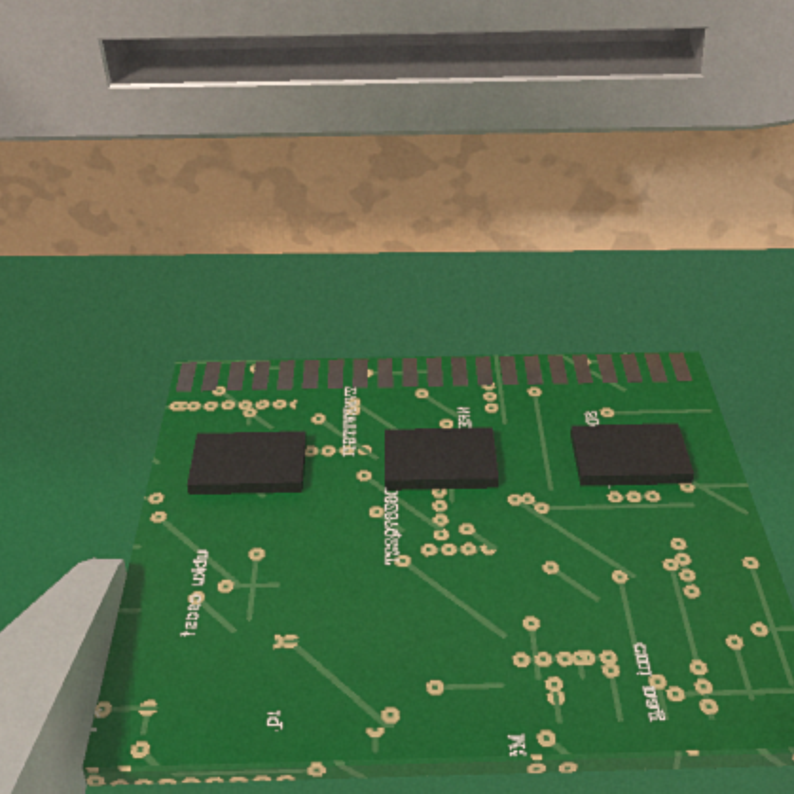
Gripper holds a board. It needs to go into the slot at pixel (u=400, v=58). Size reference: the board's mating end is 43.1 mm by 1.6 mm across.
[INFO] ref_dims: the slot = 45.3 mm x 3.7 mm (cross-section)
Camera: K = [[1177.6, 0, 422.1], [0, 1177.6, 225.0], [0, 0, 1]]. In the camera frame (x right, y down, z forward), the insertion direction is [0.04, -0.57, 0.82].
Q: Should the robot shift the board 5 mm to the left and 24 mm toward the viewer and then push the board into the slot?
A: Not yet. Swing the board's rear end 4° to the left and 2° away from the viewer, pivoting on its leading end. Twist it 2° anticlockwise, as seen from its rear end. Then make that move, and slide it straight in.

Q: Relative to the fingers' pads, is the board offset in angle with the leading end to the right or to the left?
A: left
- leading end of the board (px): (438, 362)
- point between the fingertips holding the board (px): (459, 589)
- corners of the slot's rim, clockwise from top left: (101, 41), (706, 29), (701, 75), (110, 85)
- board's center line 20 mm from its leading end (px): (451, 547)
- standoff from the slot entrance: 6 mm
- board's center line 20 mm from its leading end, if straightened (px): (430, 554)
